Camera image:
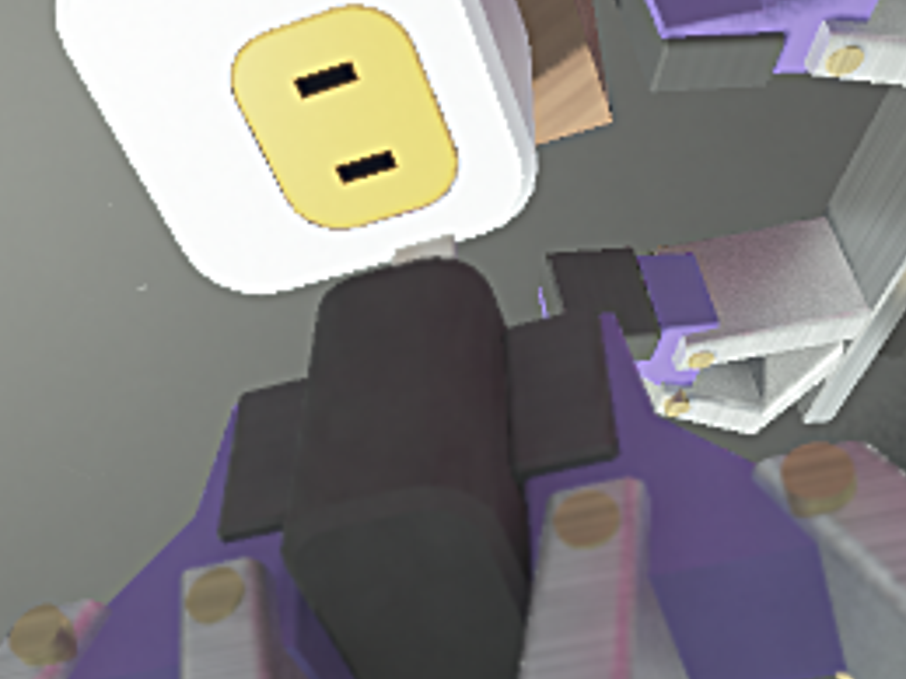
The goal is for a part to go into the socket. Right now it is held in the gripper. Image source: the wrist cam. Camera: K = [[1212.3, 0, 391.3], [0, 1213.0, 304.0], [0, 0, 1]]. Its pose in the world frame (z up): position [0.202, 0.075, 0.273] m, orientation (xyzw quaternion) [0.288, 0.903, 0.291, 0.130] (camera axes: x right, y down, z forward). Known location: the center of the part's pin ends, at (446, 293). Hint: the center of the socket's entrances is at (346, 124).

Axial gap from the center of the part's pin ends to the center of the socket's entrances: 31 mm

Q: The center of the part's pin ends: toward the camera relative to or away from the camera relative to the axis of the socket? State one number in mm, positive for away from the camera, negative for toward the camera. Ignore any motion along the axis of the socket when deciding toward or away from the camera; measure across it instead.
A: 1
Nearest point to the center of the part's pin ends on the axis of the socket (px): (316, 272)

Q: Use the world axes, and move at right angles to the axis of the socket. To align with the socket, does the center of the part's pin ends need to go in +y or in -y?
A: -y
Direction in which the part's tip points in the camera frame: [0.05, -0.60, 0.80]

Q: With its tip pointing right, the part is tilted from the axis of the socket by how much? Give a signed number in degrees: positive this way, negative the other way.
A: -1

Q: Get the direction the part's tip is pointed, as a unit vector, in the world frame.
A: [0.02, -0.01, -1.00]
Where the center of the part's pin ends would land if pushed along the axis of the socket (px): (454, 142)

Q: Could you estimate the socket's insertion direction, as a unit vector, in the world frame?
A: [0.00, 0.00, -1.00]

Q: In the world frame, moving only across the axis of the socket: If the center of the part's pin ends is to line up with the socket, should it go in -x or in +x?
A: +x
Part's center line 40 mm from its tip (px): (440, 606)
